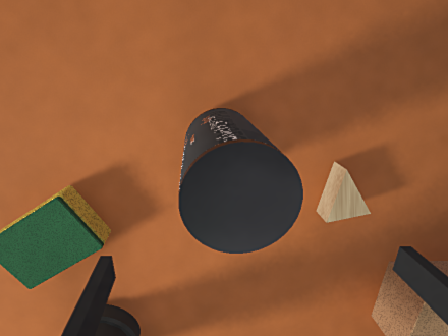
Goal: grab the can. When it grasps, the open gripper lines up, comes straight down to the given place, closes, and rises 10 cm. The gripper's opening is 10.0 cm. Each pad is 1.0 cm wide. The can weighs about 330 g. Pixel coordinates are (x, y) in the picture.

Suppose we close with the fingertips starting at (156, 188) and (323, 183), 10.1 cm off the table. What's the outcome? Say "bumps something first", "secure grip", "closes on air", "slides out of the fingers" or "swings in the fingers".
secure grip
